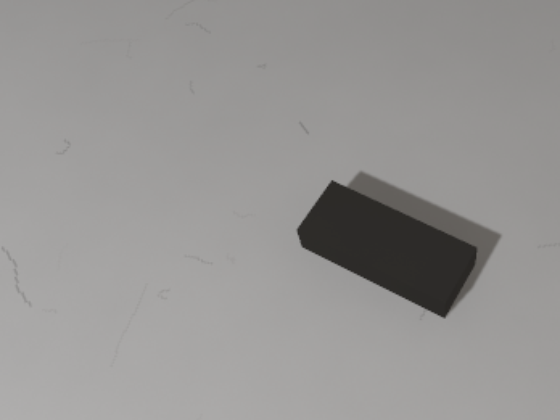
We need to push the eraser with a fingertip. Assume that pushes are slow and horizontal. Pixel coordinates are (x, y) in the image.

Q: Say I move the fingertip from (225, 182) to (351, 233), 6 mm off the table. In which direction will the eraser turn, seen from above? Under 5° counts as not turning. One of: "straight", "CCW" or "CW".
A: straight
